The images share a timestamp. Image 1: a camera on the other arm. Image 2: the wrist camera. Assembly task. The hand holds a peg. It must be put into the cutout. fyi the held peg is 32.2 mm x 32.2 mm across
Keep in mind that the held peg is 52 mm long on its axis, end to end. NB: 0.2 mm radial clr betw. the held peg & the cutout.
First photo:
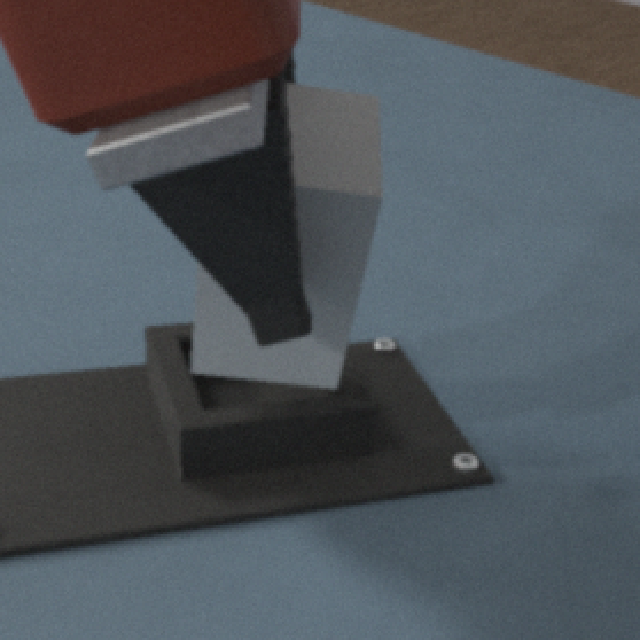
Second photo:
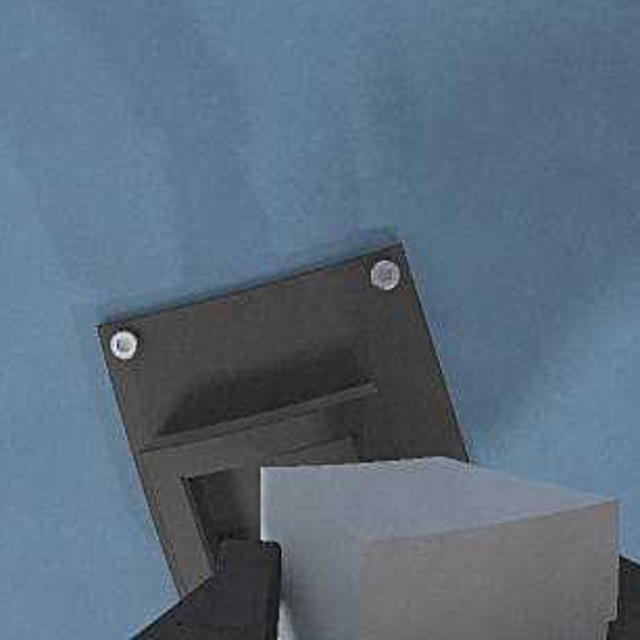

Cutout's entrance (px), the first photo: (256, 364)
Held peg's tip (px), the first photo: (268, 329)
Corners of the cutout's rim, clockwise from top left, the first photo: (178, 337), (300, 326), (339, 392), (205, 407)
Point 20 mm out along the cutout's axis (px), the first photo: (258, 291)
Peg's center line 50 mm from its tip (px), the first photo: (295, 141)
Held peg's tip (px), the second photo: (354, 550)
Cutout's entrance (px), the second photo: (292, 535)
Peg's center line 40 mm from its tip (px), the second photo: (454, 620)
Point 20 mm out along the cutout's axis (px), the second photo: (289, 571)
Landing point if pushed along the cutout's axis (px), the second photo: (349, 523)
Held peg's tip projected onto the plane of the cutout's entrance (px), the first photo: (265, 388)
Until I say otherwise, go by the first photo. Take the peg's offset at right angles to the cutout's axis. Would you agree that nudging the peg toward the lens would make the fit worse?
Yes
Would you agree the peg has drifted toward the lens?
Yes
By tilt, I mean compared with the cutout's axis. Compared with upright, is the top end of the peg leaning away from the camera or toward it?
toward
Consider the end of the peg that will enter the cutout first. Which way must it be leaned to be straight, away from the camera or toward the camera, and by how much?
Toward the camera, 15°
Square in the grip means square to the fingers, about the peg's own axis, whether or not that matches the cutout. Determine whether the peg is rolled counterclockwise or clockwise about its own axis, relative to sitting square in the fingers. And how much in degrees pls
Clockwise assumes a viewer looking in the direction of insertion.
Counterclockwise, 1°
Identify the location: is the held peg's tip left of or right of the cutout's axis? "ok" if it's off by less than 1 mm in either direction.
Right
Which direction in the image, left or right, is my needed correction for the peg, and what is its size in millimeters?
Left, 2.5 mm
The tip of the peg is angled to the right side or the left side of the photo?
It is angled to the left side.
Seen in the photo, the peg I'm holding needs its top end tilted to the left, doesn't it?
Yes
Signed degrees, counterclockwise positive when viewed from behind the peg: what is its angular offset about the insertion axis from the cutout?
-17
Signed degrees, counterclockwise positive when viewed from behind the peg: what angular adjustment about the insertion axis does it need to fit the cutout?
+17
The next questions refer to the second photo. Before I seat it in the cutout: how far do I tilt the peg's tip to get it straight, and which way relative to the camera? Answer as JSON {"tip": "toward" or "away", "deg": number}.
{"tip": "toward", "deg": 4}
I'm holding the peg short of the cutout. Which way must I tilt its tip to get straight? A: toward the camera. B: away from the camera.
A
